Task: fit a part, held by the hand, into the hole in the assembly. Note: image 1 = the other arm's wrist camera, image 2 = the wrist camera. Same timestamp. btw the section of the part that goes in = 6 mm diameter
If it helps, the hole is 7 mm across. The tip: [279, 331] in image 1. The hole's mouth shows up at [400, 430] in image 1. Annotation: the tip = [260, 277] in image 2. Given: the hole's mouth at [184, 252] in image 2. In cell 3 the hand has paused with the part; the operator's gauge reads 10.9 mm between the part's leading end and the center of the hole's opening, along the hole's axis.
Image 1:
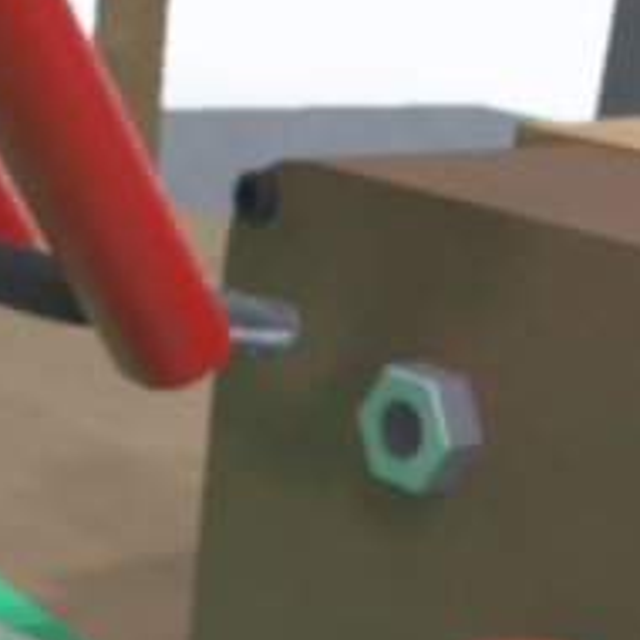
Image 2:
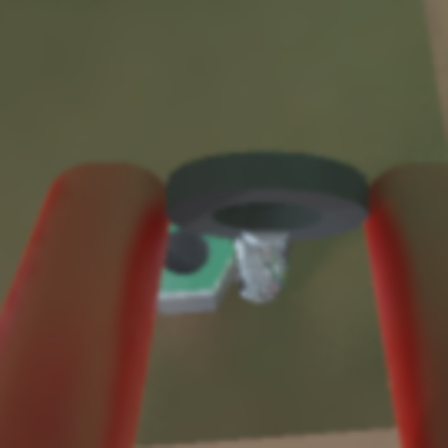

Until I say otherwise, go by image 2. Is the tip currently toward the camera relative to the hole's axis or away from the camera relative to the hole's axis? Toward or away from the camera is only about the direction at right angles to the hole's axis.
Toward
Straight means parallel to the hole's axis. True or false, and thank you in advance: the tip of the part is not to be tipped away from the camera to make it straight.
True
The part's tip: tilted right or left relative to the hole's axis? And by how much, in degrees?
0°
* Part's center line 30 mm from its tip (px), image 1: [63, 286]
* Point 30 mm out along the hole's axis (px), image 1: [188, 464]
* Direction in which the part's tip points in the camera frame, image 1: [0.76, 0.02, 0.65]
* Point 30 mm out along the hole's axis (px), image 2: [169, 130]
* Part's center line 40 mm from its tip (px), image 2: [268, 183]
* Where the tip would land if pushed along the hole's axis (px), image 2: [260, 314]
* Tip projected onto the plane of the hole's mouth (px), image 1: [352, 322]
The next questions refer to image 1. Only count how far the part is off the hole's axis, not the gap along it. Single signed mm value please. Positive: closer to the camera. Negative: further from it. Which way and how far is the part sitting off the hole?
-5.5
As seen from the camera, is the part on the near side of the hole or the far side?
far
